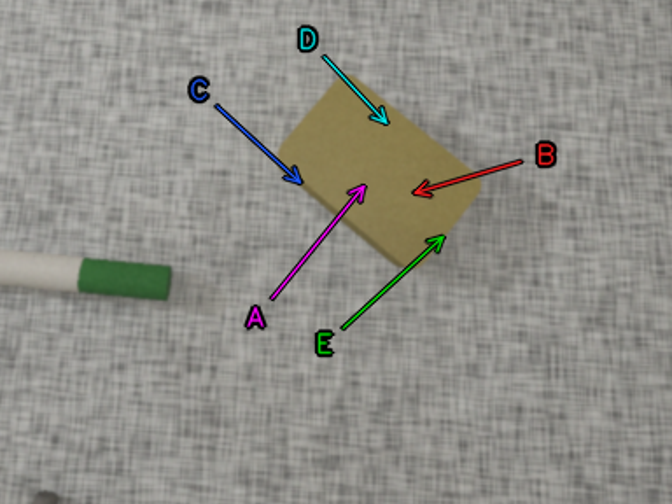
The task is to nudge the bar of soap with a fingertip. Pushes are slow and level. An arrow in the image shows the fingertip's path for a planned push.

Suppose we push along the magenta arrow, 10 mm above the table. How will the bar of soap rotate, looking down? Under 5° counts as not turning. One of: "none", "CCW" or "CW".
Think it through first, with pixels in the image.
The push goes from (272, 298) to (363, 186).
In the image, it goes mostly up.
The center of mass is at (374, 172).
The push's line passes through the center of mass.
Pushing up, through the center of mass, slides it with almost no turn.
Answer: none
